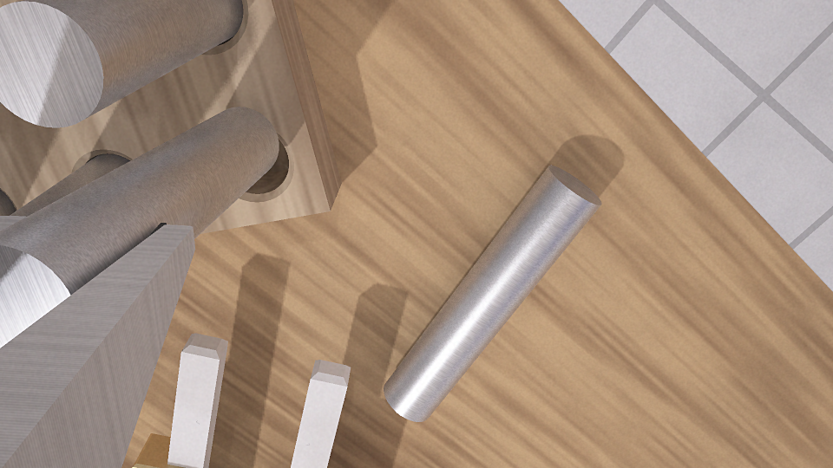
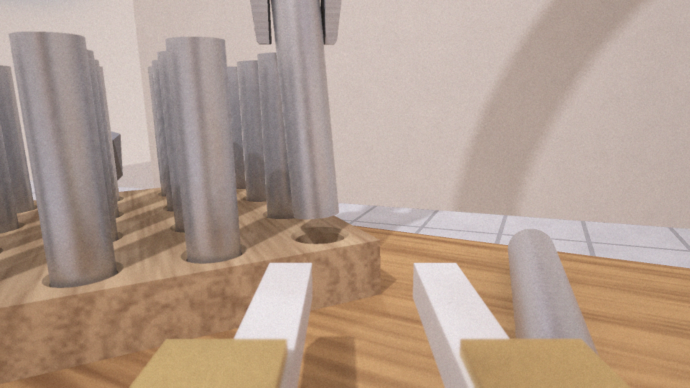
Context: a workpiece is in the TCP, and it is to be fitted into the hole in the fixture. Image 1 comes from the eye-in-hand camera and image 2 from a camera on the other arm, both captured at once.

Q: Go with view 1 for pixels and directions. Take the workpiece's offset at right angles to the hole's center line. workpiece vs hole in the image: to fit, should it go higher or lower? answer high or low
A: low
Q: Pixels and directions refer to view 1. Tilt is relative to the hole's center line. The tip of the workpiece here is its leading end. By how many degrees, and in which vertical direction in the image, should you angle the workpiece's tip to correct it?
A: 4° up
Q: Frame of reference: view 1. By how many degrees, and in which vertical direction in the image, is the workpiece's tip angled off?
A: 4° down
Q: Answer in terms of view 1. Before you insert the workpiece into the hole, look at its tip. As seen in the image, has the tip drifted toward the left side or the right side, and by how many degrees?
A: The right side, 3 degrees
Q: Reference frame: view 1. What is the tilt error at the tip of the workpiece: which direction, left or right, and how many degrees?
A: Right, 3°
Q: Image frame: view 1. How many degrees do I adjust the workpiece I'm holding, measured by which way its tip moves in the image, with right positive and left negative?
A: -3°
